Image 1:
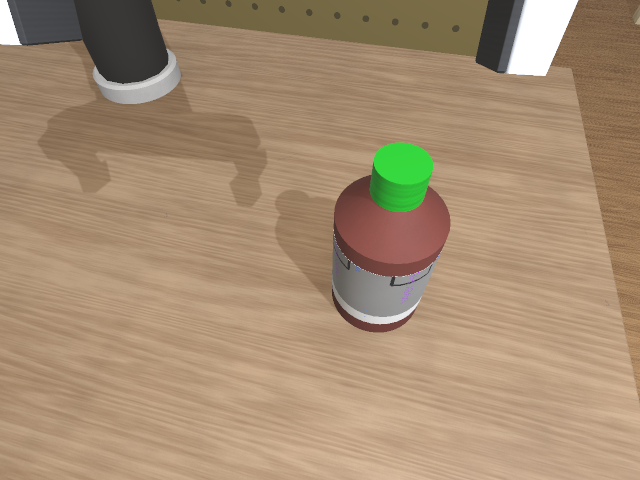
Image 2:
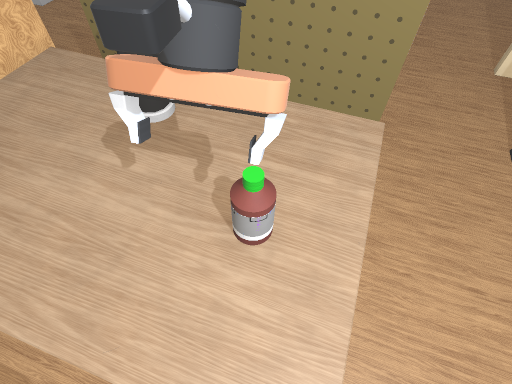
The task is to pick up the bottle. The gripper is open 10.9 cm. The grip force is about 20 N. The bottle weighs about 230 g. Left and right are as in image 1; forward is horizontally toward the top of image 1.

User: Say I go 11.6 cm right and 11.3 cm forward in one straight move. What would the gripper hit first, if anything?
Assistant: Nothing
